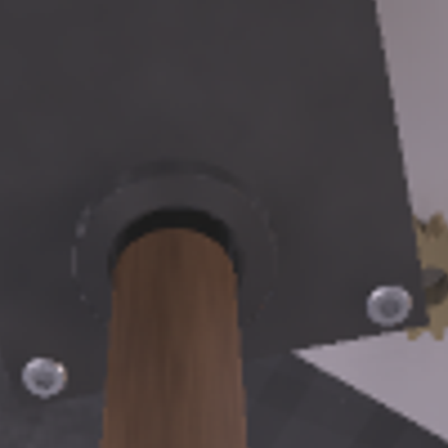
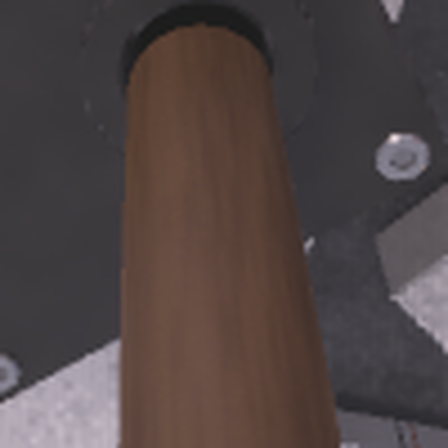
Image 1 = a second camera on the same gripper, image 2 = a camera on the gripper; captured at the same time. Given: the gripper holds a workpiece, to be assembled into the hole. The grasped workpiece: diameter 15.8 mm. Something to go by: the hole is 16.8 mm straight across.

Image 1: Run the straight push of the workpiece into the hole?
Yes. It's lined up and straight, so guide it straight in.
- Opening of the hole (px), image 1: [175, 265]
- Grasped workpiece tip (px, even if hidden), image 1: [174, 274]
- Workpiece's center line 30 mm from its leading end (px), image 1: [174, 402]
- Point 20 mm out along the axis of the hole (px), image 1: [176, 344]
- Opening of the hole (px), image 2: [200, 72]
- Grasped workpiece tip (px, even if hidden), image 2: [199, 84]
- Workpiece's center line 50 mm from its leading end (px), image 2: [219, 324]
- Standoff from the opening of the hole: 2.8 mm
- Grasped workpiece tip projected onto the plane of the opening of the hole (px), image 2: [198, 74]
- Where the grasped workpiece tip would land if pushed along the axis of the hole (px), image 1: [174, 264]
